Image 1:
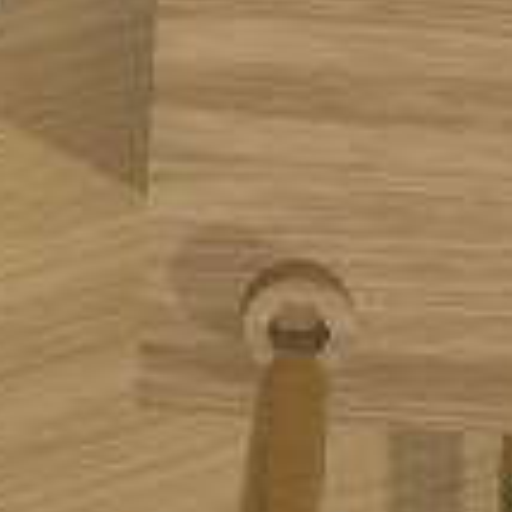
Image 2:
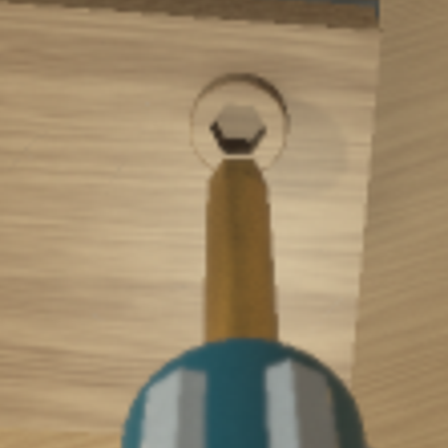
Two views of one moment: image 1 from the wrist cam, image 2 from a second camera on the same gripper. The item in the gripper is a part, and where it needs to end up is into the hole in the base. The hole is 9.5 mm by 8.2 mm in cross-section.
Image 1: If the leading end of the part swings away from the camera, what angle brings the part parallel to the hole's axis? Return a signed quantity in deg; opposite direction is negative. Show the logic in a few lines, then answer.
Leading end at x=294, y=378
30 mm back along its center line: x=285, y=464
If it were straight, that would be at x=294, y=482
The difference has a component of 18.1 px closer to the camera
At about 7.82 px/mm, that's 18.1 / 7.82 = 2.3 mm
Its rear end leans asin(2.3 / 30) = 4° that way, so its leading end points farther from the camera
Answer: -4
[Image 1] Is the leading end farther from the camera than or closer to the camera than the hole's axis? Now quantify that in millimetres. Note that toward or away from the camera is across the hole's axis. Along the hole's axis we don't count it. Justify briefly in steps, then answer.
Image 1: leading end at x=294, y=378, hole at x=298, y=332
Image 2: leading end at x=237, y=182, hole at x=238, y=129
Let g be the gap along the axis, d the offset away from image 1's camera, and s the offset to the right in image 1
s ≈ -0.5 mm
In image 1 it looks 6.0 mm out along the axis: 0.38 g + 0.93 d = 6.0
In image 2 it looks 7.8 mm out along the axis: 0.23 g - 0.96 d + 0.13 s = 7.8
Solving: g = 22.6 mm, d = -2.8 mm
Answer: 2.8 mm closer
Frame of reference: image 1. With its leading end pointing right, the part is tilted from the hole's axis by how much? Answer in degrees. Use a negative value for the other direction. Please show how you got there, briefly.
Leading end at x=294, y=378
30 mm back along its center line: x=285, y=464
If it were straight, that would be at x=294, y=482
The difference has a component of 9.3 px left
At about 8.7 px/mm, that's 9.3 / 8.7 = 1.1 mm
Its rear end leans asin(1.1 / 30) = 2° that way, so its leading end points right
Answer: 2
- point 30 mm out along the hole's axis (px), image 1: x=298, y=422
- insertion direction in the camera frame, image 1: [-0.03, -0.36, 0.93]
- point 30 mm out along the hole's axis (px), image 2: x=232, y=176
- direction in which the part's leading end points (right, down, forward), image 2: [-0.08, -0.33, 0.94]
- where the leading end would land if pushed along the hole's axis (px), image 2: x=241, y=146
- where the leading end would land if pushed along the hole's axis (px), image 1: x=294, y=313
